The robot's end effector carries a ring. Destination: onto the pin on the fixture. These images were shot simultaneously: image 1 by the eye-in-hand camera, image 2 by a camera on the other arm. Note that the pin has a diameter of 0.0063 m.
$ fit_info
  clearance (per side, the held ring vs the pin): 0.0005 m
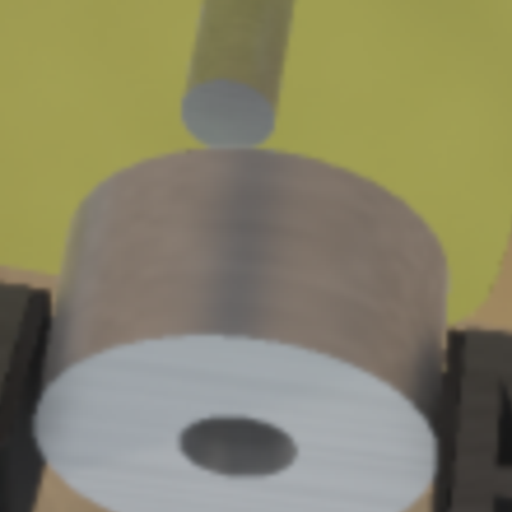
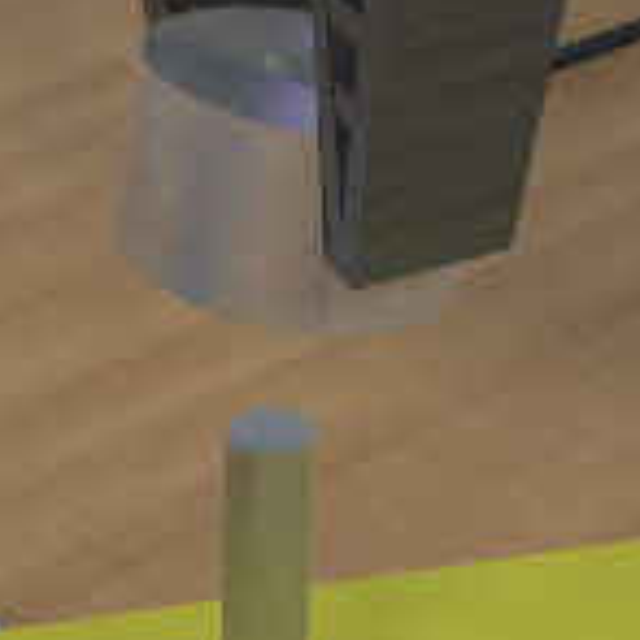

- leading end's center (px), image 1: (260, 262)
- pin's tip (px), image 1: (227, 116)
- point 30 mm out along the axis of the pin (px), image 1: (166, 449)
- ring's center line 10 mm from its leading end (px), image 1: (244, 391)
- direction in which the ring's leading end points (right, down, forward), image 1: [0.00, -0.84, 0.54]
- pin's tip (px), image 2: (269, 430)
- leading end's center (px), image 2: (283, 261)
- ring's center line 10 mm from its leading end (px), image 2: (308, 128)
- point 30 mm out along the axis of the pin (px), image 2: (277, 38)
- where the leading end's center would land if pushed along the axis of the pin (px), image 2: (280, 401)
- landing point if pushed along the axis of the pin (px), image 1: (278, 147)

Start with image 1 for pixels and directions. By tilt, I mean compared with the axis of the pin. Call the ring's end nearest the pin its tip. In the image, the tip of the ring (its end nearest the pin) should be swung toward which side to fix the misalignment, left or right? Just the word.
right

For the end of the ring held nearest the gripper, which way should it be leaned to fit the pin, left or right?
left

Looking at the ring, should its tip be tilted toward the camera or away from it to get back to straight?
away

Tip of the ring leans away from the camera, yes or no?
No

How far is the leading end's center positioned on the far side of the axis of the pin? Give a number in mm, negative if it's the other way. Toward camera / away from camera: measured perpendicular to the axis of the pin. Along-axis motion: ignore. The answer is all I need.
1.9

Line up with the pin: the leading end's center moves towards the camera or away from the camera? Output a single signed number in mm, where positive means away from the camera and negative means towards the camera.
-1.9
